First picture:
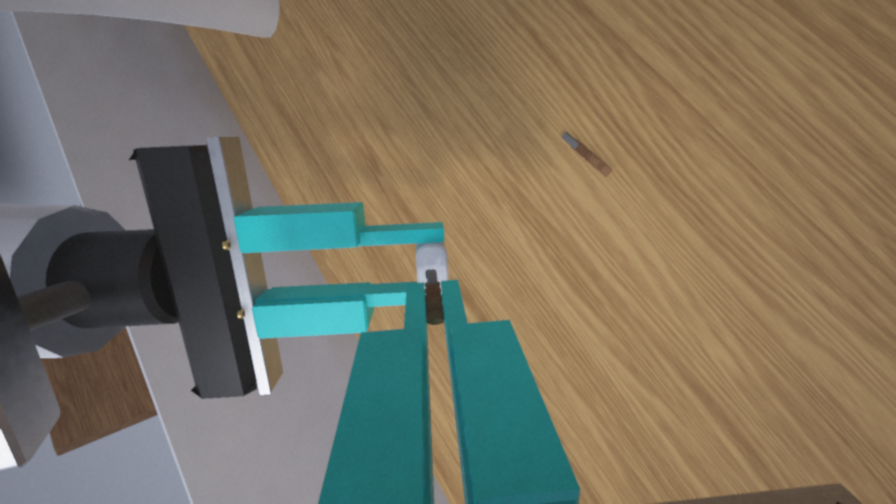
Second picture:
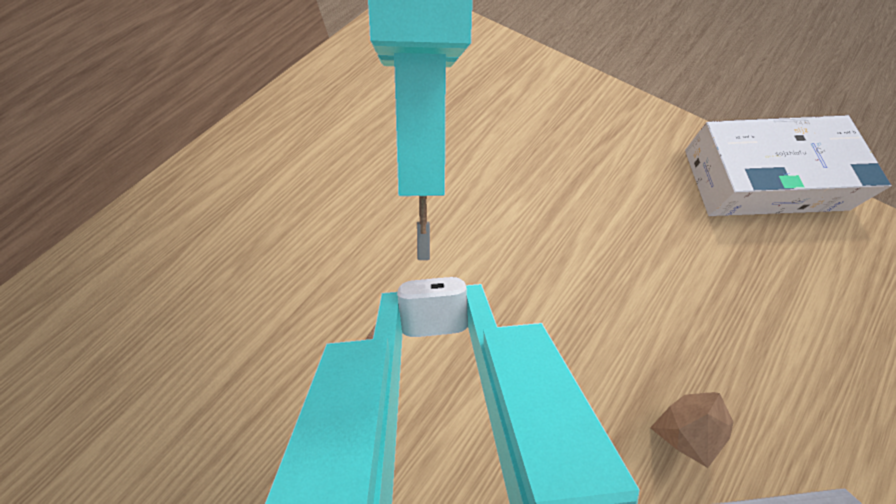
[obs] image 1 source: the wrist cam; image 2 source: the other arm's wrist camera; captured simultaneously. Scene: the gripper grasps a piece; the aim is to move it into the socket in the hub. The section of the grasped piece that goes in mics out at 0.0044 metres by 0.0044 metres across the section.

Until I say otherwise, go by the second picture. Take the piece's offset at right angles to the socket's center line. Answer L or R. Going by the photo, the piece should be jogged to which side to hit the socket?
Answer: R

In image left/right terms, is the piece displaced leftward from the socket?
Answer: Yes

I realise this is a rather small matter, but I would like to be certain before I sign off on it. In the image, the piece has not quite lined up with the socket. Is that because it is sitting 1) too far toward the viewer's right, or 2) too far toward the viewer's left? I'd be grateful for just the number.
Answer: 2

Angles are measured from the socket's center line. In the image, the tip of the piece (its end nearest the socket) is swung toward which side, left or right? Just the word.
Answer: left

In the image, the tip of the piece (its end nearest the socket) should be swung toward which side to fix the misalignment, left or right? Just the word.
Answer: right
